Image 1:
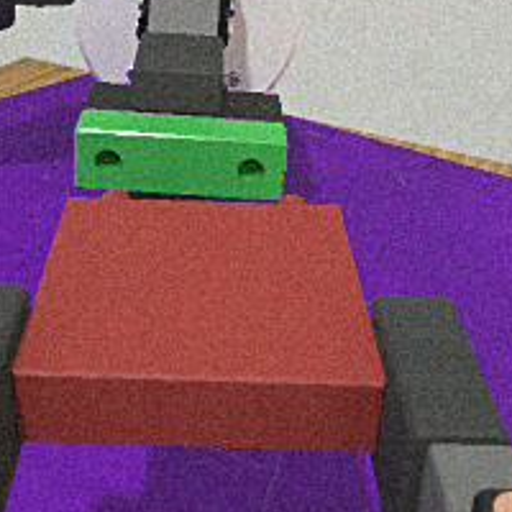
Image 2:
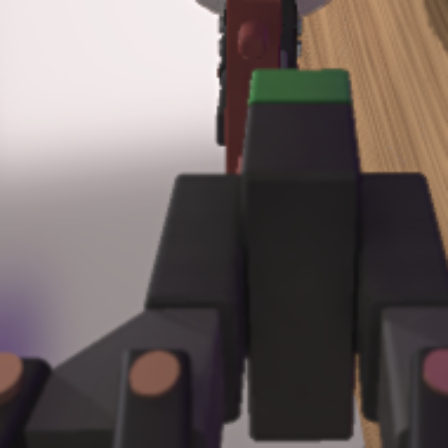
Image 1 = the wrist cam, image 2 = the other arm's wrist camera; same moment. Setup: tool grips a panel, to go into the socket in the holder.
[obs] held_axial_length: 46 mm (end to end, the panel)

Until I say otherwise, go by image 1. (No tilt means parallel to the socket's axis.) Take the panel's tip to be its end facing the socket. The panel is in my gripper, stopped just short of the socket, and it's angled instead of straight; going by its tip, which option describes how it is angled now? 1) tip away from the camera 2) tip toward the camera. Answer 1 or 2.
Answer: 1
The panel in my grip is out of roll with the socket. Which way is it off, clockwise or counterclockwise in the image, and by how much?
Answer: Counterclockwise, by 2°.
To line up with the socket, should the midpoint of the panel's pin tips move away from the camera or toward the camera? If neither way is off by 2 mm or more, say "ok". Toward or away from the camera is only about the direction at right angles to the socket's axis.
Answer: away
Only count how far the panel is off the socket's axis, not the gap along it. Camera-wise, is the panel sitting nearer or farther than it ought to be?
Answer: nearer
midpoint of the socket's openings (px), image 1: (179, 166)
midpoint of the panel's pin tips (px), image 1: (203, 203)
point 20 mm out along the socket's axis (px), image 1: (174, 222)
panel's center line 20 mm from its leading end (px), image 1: (201, 276)
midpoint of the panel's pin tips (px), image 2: (251, 117)
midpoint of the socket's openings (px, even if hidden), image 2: (301, 192)
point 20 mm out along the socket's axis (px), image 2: (301, 118)
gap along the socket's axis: 0.0276 m
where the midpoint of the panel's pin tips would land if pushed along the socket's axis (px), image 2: (239, 218)
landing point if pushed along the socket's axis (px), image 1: (206, 126)
